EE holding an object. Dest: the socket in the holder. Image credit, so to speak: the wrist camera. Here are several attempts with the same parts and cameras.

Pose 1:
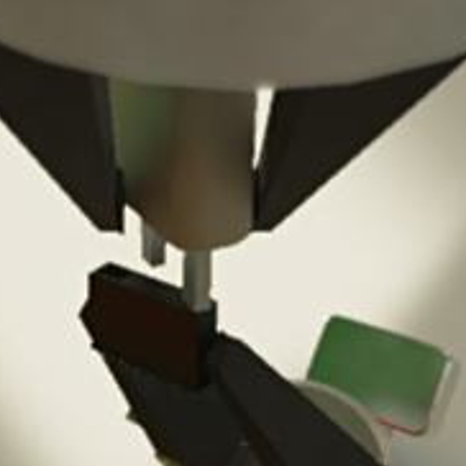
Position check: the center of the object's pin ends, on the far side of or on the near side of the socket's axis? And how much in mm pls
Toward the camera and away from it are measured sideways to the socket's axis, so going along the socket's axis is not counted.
near side, 2.2 mm
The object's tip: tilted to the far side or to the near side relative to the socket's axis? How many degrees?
0 degrees
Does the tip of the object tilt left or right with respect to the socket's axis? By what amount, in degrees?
0 degrees
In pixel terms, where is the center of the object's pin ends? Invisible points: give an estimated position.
[173, 283]
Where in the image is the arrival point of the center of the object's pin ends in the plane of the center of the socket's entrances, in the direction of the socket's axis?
[173, 289]

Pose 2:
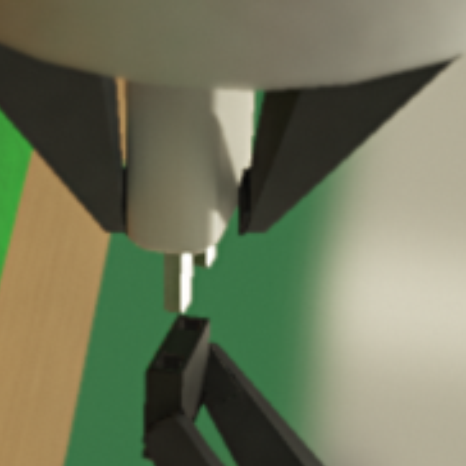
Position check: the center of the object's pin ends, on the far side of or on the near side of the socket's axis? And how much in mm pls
far side, 2.7 mm
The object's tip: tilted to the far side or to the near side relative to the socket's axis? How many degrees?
far side, 9 degrees
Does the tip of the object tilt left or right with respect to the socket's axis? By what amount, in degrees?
right, 2 degrees
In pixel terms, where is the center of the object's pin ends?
[190, 283]
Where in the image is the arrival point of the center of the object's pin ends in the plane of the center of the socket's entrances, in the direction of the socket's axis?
[187, 337]

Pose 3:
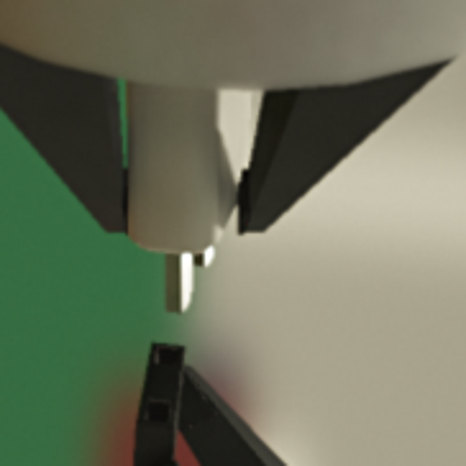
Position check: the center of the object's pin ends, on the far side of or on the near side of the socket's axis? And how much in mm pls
far side, 16.4 mm
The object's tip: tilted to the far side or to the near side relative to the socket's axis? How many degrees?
far side, 2 degrees
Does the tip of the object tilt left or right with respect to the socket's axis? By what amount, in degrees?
right, 4 degrees
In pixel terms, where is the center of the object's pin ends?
[189, 283]
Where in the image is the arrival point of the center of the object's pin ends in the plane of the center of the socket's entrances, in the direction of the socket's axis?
[184, 344]

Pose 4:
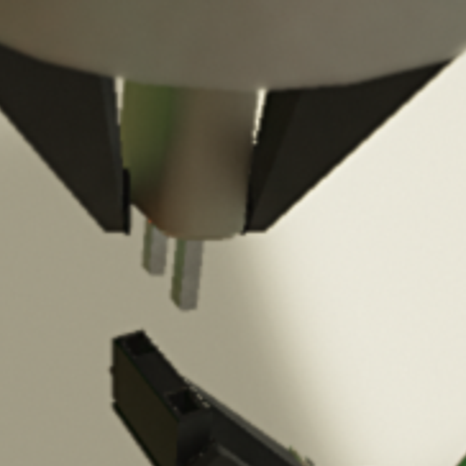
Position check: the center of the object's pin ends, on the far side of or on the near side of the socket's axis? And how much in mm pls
far side, 12.0 mm
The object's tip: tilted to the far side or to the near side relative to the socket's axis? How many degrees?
near side, 14 degrees
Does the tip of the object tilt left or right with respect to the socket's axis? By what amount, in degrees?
left, 2 degrees
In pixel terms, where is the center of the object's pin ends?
[167, 287]
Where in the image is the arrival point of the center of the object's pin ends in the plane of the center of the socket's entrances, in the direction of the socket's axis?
[164, 339]

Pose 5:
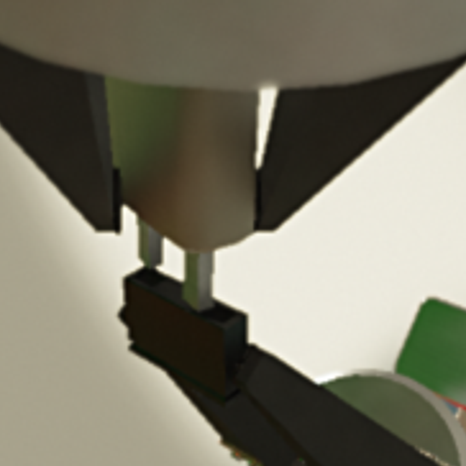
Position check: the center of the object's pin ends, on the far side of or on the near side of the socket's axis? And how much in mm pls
far side, 3.4 mm
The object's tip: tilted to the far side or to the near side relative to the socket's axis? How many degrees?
near side, 4 degrees
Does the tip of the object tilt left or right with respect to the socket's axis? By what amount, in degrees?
left, 4 degrees
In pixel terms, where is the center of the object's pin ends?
[173, 283]
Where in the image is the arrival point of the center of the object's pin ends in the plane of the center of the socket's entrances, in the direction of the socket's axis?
[173, 286]

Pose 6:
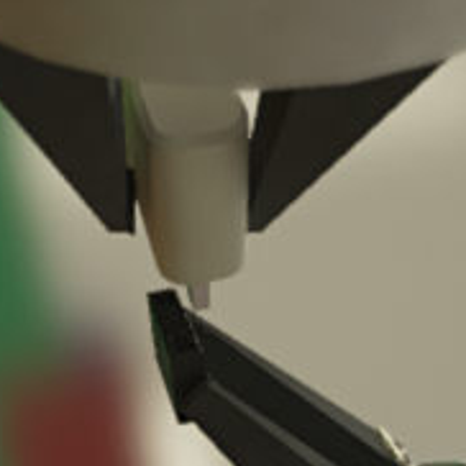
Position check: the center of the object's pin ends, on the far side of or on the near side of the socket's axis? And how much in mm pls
near side, 15.7 mm
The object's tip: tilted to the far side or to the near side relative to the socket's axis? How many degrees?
far side, 21 degrees
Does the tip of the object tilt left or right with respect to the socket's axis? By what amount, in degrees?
left, 2 degrees
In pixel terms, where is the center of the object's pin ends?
[186, 265]
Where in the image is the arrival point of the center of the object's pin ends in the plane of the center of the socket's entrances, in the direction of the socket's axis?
[195, 350]

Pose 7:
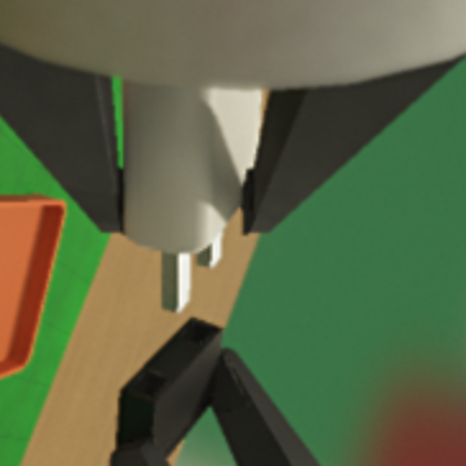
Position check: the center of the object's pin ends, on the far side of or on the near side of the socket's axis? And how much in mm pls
far side, 19.8 mm
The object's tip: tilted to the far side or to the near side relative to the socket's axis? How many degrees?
near side, 2 degrees
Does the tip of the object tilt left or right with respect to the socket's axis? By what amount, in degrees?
right, 5 degrees
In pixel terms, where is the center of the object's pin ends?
[192, 283]
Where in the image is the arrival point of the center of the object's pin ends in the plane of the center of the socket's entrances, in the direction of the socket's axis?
[189, 307]

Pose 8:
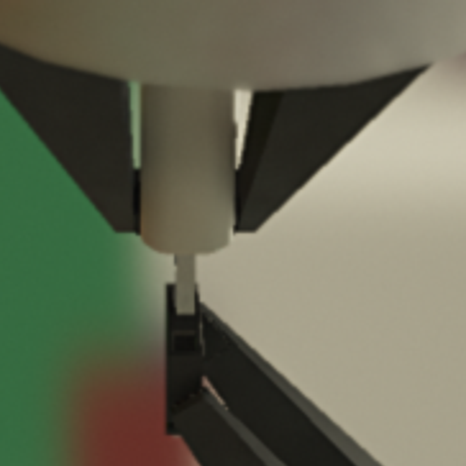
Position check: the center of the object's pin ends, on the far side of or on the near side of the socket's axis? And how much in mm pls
0.0 mm
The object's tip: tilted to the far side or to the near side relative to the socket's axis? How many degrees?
0 degrees
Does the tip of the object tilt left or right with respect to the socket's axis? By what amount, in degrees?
0 degrees
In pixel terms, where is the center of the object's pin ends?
[183, 283]
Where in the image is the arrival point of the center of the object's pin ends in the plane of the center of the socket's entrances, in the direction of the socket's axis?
[183, 315]
